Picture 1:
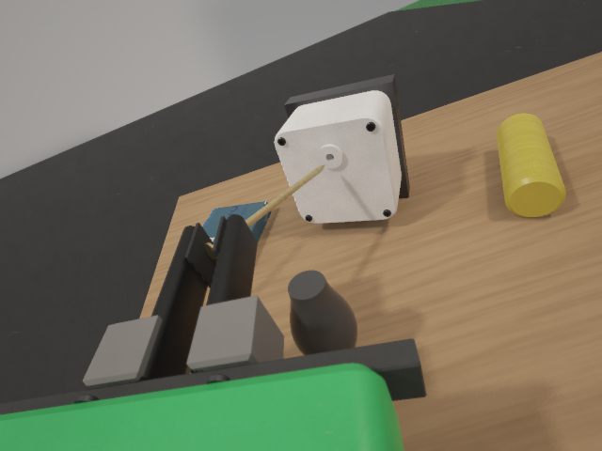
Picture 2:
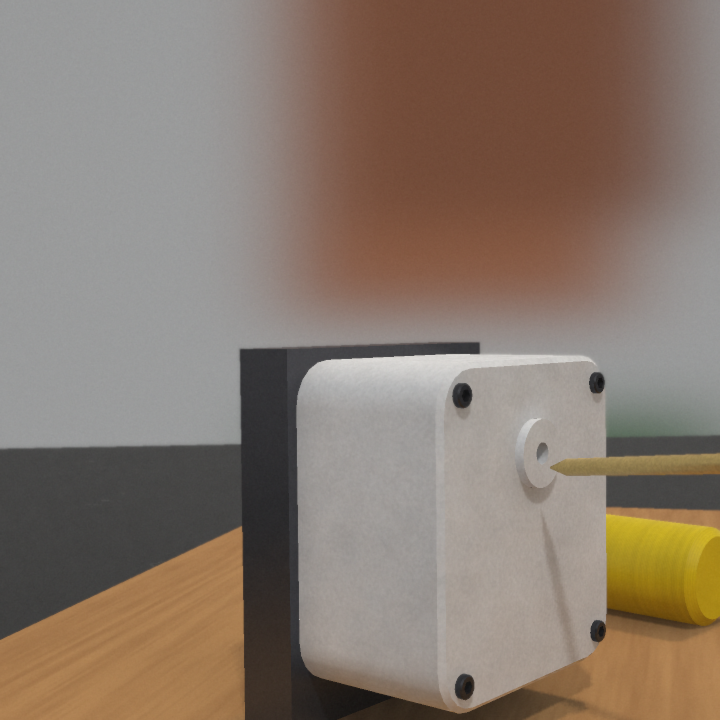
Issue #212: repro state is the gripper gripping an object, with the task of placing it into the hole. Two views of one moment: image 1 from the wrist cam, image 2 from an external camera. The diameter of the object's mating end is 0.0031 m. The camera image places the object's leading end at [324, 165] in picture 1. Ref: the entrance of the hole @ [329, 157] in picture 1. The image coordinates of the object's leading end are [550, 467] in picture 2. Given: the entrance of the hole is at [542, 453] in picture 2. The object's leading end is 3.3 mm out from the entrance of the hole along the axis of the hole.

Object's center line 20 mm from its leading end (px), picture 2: [629, 465]
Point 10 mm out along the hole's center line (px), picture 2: [590, 457]
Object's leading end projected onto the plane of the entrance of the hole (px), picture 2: [535, 466]
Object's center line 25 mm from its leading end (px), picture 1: [295, 187]
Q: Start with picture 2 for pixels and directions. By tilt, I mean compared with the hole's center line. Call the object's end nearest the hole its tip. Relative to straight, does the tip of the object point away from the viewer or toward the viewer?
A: away
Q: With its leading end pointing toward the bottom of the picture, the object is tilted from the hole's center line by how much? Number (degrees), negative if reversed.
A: 4
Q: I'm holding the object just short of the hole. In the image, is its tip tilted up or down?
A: Down
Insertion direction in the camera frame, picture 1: [0.28, -0.63, 0.72]
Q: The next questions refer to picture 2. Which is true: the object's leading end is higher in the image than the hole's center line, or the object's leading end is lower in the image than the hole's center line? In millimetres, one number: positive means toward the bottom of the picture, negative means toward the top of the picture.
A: 2.5
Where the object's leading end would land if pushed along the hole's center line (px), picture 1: [326, 161]
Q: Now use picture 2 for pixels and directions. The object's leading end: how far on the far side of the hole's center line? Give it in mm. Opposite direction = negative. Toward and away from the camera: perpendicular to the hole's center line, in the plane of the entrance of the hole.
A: -2.1
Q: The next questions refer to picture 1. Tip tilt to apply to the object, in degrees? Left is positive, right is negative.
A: +19°
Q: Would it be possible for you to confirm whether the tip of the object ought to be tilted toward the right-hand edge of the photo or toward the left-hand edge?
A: It ought to be tilted toward the left-hand edge.
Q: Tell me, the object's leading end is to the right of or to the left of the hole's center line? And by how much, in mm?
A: 0.7 mm left
